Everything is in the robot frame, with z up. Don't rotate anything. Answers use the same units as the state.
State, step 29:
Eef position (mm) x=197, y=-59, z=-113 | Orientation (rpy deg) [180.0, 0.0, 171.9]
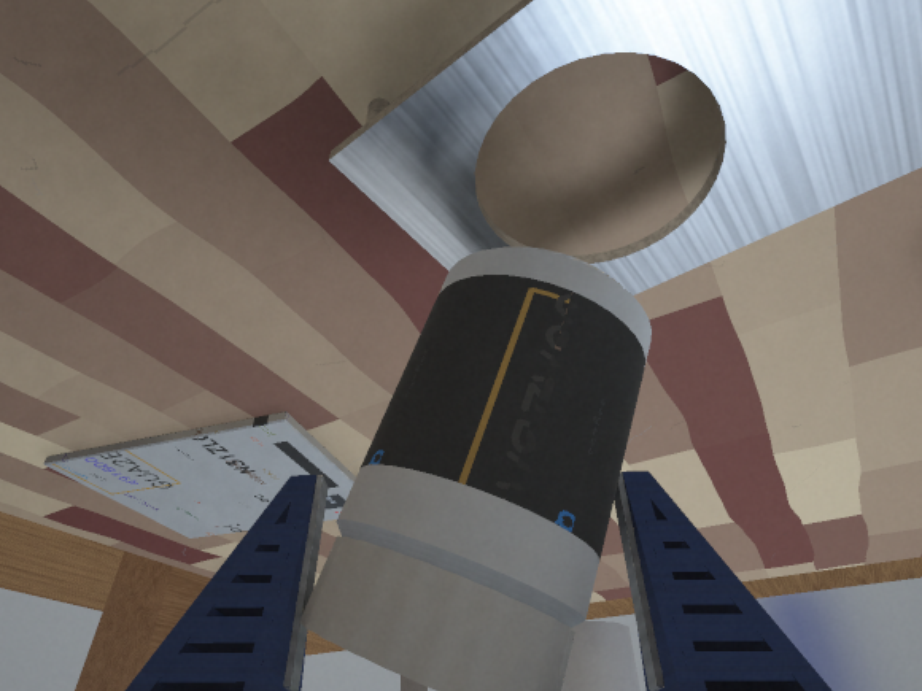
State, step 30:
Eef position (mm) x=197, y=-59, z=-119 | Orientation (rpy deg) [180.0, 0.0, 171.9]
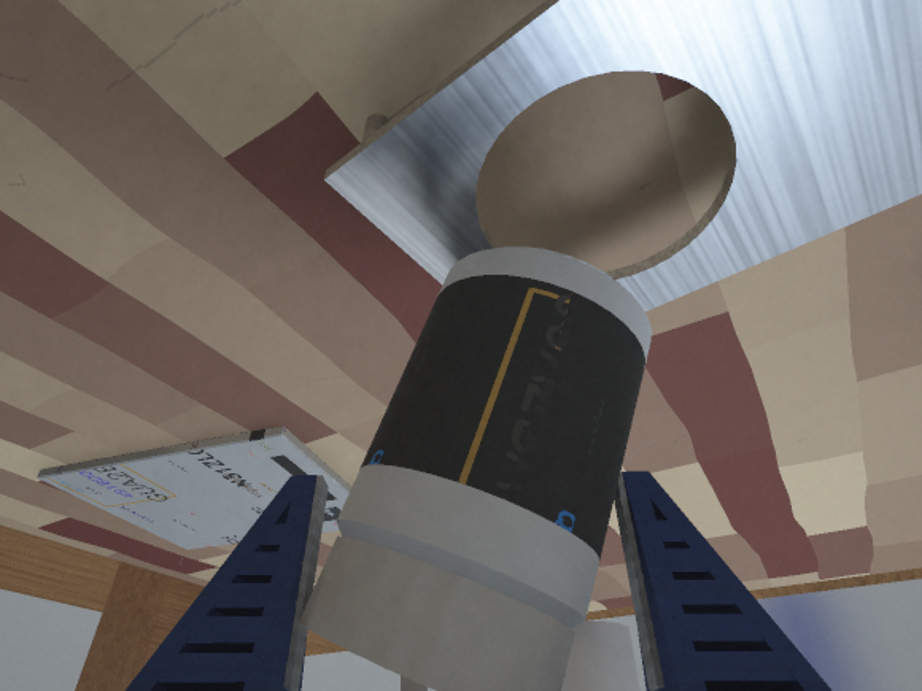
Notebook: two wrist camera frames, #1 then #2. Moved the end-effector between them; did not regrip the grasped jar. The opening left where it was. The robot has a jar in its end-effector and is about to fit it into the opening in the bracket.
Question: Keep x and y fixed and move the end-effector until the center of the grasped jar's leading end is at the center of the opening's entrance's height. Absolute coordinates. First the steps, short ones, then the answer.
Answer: Now at x=197, y=-59, z=-119
Move by x=0, y=0, z=-12
x: 197 + 0 = 197
y: -59 + 0 = -59
z: -119 - 12 = -131
So: x=197, y=-59, z=-131
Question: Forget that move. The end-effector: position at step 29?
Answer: x=197, y=-59, z=-113
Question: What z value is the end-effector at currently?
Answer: -119
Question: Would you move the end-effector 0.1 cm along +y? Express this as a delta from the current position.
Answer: x=0, y=1, z=0
